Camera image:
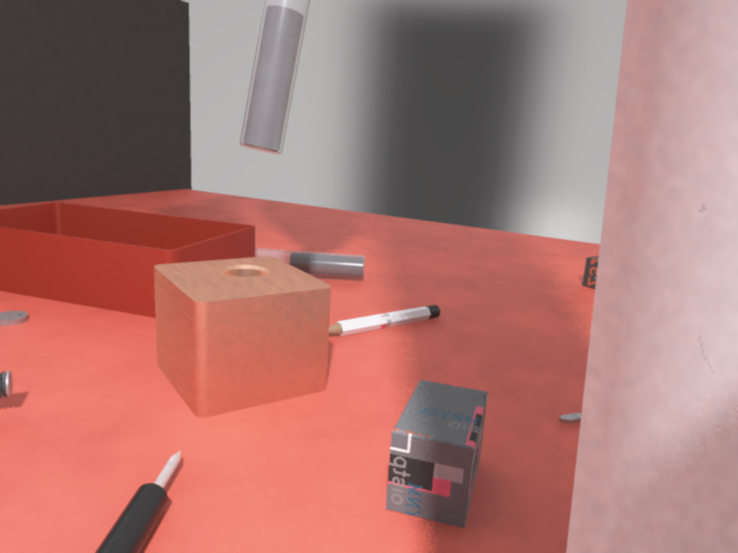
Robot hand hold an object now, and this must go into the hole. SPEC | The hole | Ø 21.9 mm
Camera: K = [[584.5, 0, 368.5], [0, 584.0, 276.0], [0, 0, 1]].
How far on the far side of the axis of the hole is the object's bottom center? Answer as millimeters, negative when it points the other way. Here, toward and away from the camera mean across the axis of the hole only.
-12.8
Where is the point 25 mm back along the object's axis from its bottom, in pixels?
(270, 97)
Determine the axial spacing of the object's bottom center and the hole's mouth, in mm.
62.6
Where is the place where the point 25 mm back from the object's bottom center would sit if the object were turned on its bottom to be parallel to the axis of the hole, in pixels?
(261, 95)
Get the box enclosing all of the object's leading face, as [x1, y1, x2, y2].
[241, 145, 279, 154]
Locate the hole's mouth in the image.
(245, 270)
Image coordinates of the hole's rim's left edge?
(223, 270)
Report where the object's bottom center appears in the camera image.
(260, 150)
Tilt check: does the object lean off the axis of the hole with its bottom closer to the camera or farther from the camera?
Closer
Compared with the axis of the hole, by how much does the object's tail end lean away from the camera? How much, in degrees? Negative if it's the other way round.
6
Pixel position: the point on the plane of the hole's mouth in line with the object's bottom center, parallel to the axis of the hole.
(258, 277)
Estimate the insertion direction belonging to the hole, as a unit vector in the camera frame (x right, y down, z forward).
[-0.06, 0.97, 0.25]
